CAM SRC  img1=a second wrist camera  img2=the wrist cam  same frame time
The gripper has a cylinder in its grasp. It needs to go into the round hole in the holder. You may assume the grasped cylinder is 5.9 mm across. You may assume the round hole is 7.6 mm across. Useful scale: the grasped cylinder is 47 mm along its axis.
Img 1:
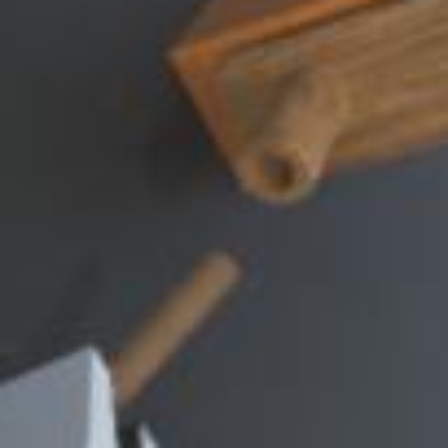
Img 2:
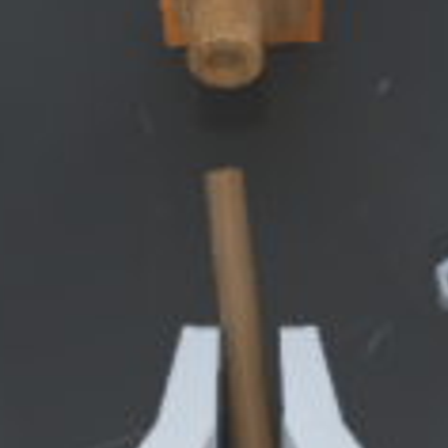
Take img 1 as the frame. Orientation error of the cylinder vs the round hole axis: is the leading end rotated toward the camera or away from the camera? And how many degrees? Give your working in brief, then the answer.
If it were straight, the cylinder would be seen about 44° from end-on
It's seen about 67° from end-on
Its back end leans 67 - 44 = 23° away from the camera, so its leading end points toward the camera
So: 23° toward
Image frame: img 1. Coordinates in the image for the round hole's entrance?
(272, 172)
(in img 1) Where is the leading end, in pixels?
(223, 264)
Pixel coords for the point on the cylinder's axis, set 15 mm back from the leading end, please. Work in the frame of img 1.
(156, 338)
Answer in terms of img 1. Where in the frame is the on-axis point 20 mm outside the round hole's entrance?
(230, 247)
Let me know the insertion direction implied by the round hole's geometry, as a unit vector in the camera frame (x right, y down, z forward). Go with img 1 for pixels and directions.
[0.45, -0.42, 0.79]
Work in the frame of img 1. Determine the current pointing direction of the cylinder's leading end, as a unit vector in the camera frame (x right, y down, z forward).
[0.67, -0.59, 0.46]
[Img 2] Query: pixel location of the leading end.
(223, 173)
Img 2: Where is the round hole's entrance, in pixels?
(225, 63)
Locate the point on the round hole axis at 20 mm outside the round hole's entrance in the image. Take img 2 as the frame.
(224, 153)
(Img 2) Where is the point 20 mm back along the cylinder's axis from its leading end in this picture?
(237, 298)
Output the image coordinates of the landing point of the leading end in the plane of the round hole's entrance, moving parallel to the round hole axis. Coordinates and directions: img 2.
(225, 61)
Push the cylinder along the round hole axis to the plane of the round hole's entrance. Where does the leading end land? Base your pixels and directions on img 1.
(275, 171)
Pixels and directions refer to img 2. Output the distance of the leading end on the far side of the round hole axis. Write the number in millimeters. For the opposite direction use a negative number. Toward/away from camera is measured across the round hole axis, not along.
-0.6
